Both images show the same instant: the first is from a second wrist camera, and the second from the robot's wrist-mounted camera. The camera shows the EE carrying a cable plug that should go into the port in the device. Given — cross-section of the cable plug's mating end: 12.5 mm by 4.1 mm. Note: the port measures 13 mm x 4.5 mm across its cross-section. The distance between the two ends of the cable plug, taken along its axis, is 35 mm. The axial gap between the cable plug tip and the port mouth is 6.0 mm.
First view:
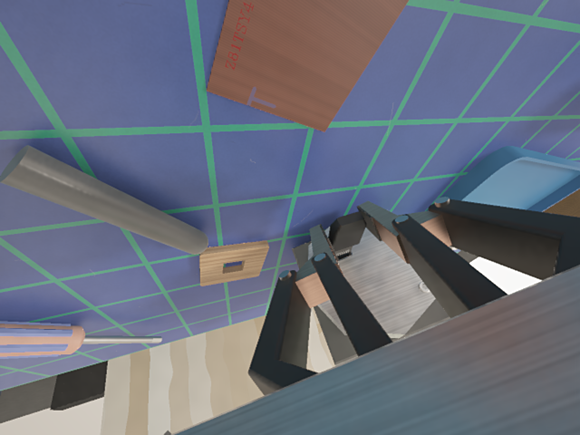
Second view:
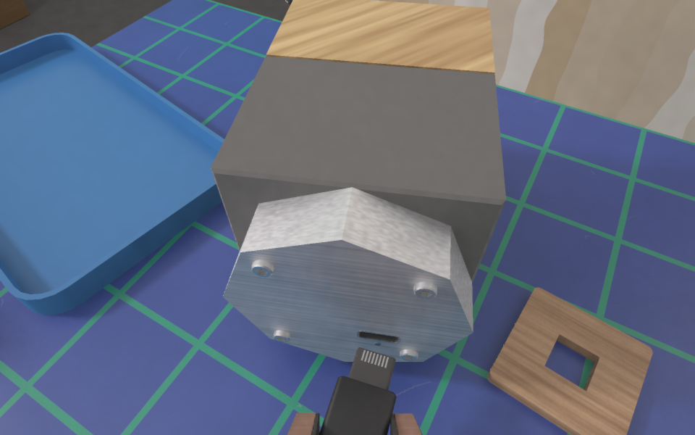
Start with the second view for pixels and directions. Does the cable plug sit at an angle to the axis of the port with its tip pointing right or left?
right
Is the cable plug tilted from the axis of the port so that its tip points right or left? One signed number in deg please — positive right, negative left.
+8.9
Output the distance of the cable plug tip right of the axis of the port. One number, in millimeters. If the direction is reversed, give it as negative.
0
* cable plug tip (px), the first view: [340, 251]
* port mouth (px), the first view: [341, 255]
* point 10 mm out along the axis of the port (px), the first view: [340, 248]
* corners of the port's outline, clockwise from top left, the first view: [329, 256], [348, 248], [352, 254], [332, 262]
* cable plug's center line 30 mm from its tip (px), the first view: [348, 224]
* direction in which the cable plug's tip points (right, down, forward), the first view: [0.04, 0.57, 0.82]
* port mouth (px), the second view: [378, 337]
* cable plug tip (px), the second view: [376, 354]
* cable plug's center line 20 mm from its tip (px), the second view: [358, 418]
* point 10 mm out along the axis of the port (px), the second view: [374, 367]
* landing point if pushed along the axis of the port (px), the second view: [378, 337]
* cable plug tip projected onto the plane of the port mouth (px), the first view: [340, 255]
